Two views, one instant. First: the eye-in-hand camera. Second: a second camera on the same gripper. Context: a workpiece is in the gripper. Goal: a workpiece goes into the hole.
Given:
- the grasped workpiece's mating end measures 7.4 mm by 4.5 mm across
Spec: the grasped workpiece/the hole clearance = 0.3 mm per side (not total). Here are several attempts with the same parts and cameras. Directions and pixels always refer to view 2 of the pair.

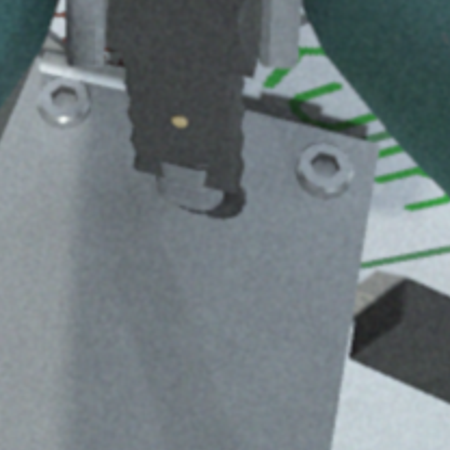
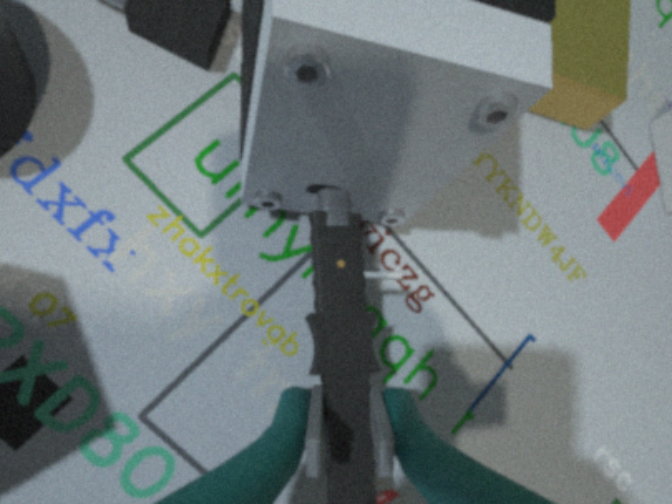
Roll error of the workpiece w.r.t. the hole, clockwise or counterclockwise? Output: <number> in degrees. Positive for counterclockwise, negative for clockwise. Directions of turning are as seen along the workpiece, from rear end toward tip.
0

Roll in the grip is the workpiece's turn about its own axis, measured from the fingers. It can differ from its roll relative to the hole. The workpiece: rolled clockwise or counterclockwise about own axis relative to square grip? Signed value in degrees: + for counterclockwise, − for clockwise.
-17

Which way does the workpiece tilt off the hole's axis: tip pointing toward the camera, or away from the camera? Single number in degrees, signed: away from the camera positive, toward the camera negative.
-1

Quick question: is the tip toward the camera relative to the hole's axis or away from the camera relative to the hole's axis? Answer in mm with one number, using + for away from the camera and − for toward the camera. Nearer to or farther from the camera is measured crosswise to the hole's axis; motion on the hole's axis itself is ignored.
0.1

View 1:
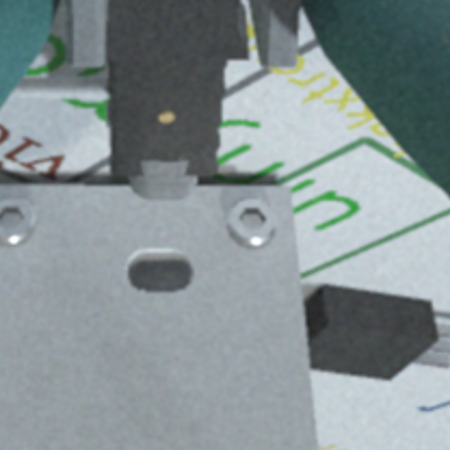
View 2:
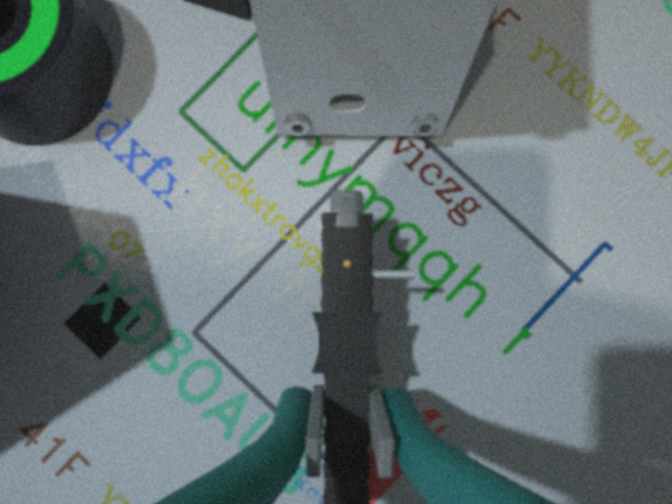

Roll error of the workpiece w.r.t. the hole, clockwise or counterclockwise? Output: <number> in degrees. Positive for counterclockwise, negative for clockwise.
0

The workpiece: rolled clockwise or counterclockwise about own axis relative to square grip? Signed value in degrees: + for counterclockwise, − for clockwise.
0

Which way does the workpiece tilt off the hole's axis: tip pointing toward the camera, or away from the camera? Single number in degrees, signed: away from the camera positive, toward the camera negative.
0

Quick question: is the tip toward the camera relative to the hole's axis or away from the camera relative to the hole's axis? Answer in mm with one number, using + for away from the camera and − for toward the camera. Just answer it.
0.0

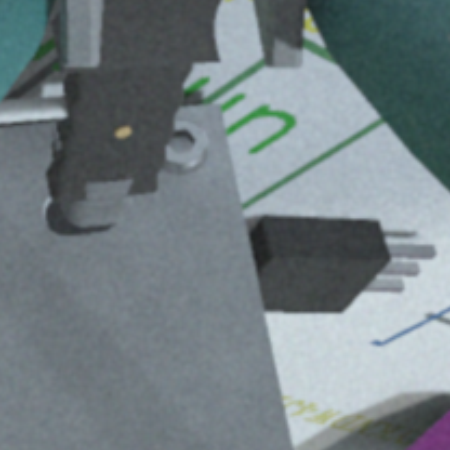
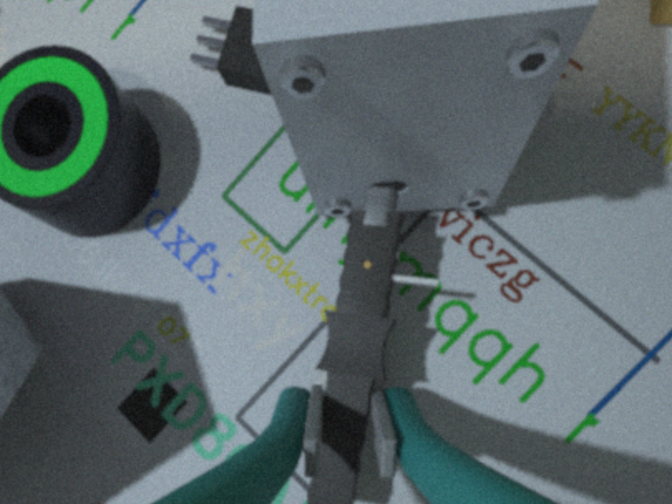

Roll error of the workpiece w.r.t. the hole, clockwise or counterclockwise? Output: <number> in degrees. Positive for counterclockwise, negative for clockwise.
5

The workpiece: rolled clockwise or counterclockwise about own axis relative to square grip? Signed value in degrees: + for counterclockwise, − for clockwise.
13

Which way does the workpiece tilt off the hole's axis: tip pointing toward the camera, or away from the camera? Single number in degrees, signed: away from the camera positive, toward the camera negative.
-4

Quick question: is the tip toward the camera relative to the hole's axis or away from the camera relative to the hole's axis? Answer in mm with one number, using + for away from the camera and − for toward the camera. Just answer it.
-0.2
